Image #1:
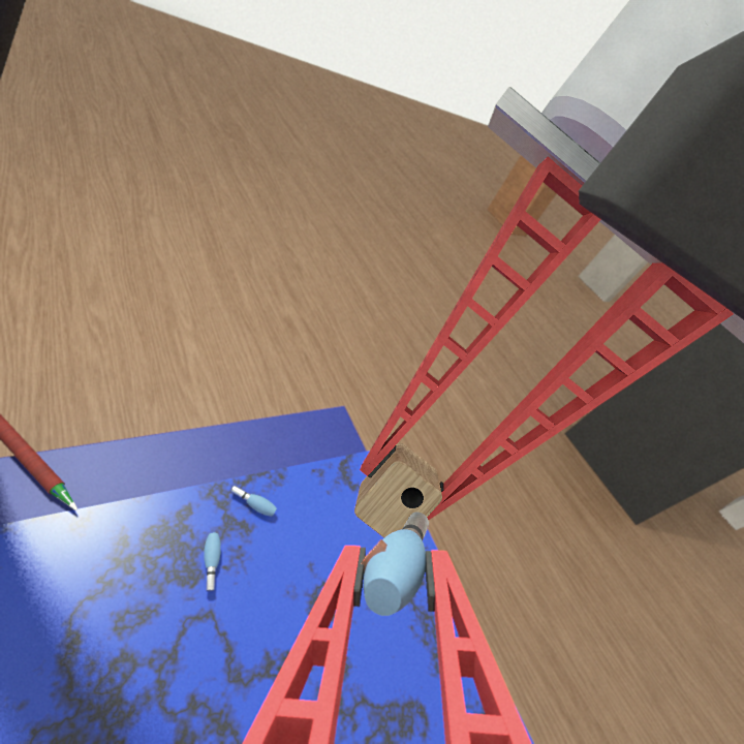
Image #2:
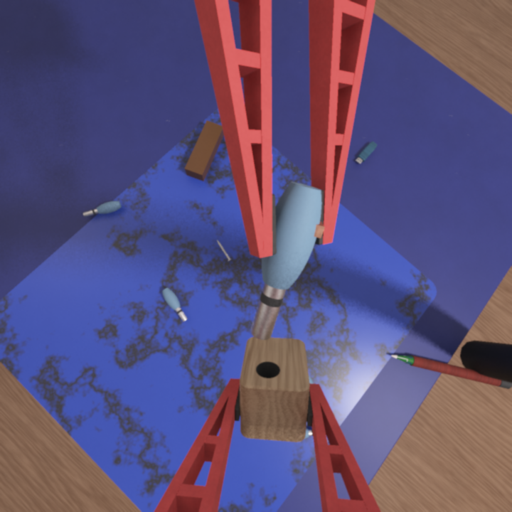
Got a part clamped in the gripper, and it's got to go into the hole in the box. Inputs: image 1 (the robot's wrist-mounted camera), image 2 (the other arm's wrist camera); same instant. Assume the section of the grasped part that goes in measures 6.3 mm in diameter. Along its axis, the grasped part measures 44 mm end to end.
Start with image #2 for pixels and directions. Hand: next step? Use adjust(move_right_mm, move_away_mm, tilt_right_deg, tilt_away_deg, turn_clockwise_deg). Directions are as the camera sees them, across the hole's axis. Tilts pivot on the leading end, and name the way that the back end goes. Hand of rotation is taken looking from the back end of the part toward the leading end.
adjust(2.4, -0.6, -14, -1, 0)
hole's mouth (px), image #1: [412, 497]
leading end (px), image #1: [418, 522]
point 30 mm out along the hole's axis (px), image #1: [414, 548]
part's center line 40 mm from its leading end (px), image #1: [387, 587]
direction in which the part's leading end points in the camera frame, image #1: [0.27, -0.01, 0.96]
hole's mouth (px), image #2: [267, 369]
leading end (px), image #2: [260, 333]
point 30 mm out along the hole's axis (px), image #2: [270, 279]
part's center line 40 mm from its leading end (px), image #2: [301, 201]
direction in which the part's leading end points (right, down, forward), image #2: [-0.25, 0.91, 0.32]
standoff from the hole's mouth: 12 mm
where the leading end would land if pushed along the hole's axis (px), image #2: [260, 368]
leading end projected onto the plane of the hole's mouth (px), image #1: [417, 503]
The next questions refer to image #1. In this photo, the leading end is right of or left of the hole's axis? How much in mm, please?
right, 1 mm
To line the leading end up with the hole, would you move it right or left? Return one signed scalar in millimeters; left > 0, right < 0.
1
